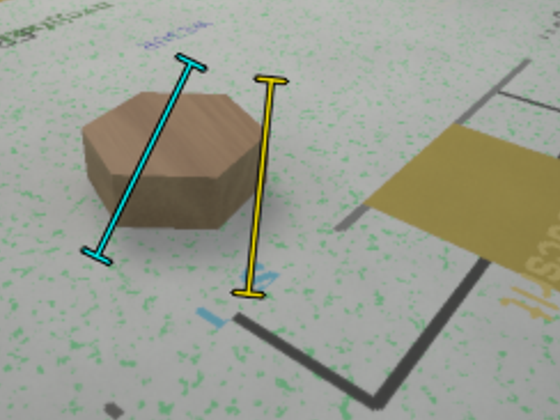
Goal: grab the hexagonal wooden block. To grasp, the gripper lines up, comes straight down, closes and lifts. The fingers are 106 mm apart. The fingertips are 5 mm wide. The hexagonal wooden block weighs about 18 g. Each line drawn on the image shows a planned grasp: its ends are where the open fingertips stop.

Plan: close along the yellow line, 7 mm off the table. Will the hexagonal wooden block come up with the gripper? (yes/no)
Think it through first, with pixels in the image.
Open fingertips: (248, 293) and (271, 80)
Way in: clear.
The fingers overlap it by 9 mm from their tips.
They meet a corner or a slope.
That's too steep for friction to hold.
Answer: no
